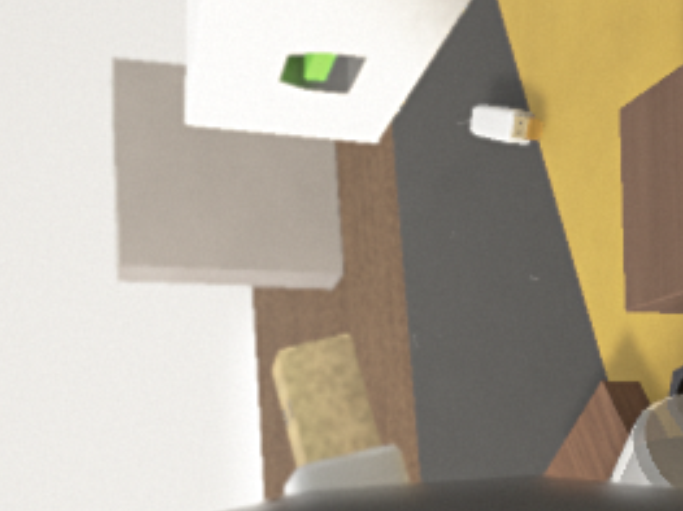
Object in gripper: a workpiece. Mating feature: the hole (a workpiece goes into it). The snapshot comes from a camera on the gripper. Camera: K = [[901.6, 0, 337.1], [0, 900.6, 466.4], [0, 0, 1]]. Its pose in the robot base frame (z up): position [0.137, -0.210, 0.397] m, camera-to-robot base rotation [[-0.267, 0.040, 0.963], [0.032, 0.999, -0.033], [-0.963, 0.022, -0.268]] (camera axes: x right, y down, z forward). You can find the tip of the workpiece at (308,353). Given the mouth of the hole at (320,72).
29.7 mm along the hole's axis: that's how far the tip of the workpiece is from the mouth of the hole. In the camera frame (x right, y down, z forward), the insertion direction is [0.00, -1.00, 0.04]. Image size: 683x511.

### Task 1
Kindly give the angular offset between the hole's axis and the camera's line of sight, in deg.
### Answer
64°

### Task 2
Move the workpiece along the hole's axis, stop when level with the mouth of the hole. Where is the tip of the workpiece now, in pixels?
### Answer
(310,68)

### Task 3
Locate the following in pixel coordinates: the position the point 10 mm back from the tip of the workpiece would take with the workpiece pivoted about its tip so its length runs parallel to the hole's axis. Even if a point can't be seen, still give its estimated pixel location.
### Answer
(308,450)

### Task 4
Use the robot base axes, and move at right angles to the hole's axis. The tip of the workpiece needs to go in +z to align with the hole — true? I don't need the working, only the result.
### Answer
No

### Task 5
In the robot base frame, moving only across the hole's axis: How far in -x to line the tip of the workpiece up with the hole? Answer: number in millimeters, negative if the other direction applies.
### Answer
-1

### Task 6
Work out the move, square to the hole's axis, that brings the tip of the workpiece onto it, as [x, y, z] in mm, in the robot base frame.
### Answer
[0.6, 0.0, -1.2]

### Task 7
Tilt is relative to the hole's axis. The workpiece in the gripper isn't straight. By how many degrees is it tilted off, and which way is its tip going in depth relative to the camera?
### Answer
6°, tip away from the camera

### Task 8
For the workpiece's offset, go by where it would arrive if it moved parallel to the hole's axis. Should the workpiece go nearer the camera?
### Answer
No

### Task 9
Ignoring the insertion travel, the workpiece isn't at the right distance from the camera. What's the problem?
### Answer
It's too close to the camera.

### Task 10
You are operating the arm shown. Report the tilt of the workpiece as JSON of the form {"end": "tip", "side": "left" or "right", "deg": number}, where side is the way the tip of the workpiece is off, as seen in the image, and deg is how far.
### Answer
{"end": "tip", "side": "left", "deg": 15}

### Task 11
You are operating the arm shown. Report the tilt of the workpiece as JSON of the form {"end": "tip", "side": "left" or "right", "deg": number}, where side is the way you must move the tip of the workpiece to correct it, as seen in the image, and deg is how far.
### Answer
{"end": "tip", "side": "right", "deg": 15}

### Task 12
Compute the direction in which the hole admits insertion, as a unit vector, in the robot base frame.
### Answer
[0.00, -1.00, -0.04]
